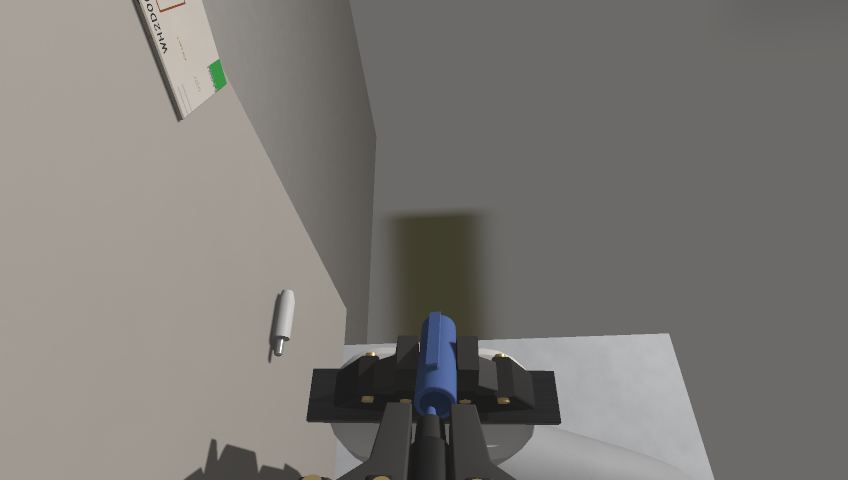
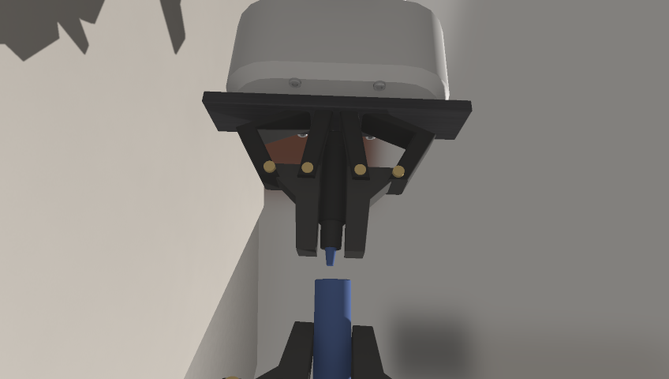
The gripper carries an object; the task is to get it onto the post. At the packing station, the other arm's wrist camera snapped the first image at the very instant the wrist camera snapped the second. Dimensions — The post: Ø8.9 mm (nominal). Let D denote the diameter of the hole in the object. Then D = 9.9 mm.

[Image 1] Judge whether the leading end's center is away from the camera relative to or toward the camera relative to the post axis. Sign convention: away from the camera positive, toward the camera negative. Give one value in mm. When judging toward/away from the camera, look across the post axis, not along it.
2
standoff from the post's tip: 5 mm
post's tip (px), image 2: [330, 265]
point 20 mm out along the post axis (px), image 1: [431, 371]
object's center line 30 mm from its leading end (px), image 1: [438, 344]

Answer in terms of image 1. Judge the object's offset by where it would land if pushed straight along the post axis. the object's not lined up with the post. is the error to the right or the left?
to the right

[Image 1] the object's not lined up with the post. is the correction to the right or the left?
to the left
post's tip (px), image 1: [430, 410]
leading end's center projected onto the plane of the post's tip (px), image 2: [333, 264]
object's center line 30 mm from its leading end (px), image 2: [332, 370]
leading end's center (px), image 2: [332, 279]
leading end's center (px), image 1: [435, 404]
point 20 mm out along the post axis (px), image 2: [327, 322]

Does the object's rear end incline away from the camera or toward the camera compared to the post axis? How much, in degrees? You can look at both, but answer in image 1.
toward, 6.3°

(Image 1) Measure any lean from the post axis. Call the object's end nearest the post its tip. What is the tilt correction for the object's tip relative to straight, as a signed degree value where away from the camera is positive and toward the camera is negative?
-6.3°
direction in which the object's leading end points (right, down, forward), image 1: [-0.06, 0.41, -0.91]
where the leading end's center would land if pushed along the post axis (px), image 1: [435, 416]
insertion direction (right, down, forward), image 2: [0.04, -0.92, 0.39]

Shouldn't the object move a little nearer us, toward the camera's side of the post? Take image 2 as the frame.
No

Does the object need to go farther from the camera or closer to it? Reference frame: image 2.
Farther from the camera, by 2 mm.
